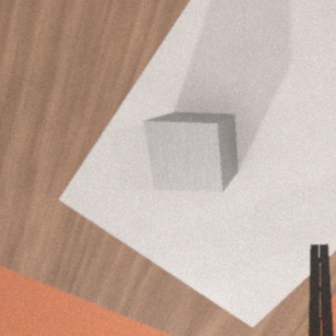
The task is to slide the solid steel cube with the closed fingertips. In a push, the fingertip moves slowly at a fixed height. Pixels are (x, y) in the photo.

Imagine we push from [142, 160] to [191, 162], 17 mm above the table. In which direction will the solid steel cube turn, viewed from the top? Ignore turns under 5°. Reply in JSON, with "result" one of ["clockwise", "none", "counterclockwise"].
{"result": "counterclockwise"}
